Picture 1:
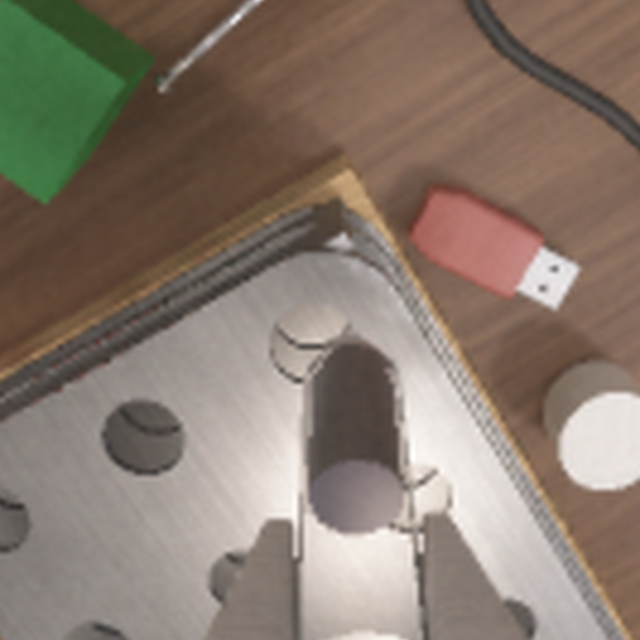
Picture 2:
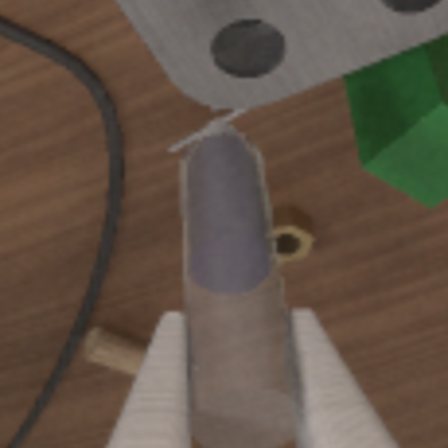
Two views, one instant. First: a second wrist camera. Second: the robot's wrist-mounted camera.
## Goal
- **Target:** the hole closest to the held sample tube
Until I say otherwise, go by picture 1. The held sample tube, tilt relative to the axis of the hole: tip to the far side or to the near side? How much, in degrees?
10 degrees to the near side
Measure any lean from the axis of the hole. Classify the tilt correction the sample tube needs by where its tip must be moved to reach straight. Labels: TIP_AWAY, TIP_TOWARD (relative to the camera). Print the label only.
TIP_AWAY
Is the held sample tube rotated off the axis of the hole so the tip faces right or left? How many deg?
1 degree right
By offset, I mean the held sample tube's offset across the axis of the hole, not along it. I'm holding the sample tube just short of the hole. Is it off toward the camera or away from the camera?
It's off toward the camera.
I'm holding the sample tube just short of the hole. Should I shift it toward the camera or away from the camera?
I should shift it away from the camera.
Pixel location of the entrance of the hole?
[312, 345]
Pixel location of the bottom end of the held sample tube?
[350, 340]
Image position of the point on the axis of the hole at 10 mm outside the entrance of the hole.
[312, 364]
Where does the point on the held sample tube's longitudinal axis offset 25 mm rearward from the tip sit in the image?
[353, 424]
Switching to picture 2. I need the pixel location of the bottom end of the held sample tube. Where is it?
[218, 126]
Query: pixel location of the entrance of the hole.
[248, 49]
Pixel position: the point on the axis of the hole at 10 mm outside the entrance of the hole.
[251, 79]
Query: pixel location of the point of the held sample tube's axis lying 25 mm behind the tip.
[225, 200]
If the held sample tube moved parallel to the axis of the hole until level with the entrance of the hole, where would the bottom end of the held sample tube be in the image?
[216, 73]
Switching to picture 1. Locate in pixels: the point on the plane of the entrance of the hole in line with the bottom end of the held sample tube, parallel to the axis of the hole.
[347, 308]
